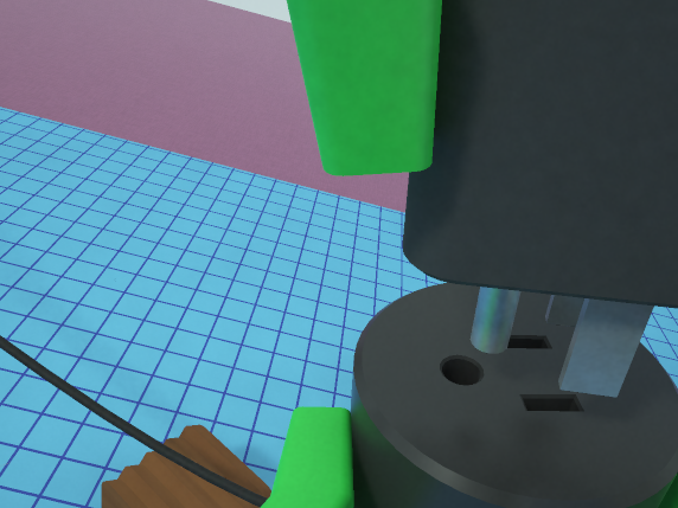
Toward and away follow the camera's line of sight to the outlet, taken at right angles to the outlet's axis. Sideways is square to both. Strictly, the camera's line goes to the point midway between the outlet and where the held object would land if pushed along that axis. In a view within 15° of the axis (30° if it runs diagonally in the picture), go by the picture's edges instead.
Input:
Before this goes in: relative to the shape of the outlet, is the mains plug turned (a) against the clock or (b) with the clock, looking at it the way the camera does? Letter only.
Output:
b
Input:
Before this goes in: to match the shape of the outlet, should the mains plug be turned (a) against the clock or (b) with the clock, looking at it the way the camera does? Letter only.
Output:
a
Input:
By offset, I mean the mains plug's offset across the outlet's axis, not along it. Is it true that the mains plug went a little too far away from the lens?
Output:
No
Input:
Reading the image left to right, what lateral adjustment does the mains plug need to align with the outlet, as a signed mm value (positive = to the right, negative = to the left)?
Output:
-3.5 mm
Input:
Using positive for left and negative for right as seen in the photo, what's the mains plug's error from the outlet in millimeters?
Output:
-3.5 mm
